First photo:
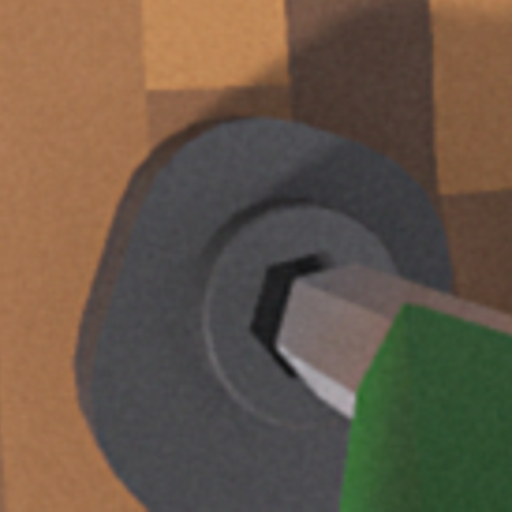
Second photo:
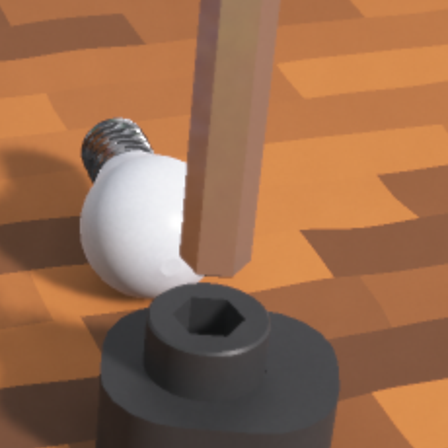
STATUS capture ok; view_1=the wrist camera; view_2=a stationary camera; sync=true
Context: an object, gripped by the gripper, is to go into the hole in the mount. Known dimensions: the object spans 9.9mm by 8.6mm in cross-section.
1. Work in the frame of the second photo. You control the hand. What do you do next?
It's lined up and straight, so slide it straight in.
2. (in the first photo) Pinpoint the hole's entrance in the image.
(308, 314)
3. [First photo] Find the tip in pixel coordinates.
(335, 327)
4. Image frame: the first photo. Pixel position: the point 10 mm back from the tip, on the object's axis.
(368, 344)
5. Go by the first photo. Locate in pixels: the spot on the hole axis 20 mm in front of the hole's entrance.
(371, 346)
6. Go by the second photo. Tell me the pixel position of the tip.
(214, 261)
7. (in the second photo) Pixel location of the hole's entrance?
(208, 316)
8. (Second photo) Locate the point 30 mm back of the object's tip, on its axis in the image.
(233, 67)
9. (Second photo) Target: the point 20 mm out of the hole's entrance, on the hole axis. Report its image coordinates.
(221, 195)
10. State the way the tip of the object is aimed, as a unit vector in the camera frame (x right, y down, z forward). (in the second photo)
[-0.01, 0.81, 0.59]
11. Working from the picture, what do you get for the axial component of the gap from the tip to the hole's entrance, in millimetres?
9.3 mm
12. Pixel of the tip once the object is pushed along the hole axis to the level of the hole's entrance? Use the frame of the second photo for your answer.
(208, 316)
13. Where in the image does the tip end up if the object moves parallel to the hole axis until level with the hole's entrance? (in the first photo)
(308, 314)
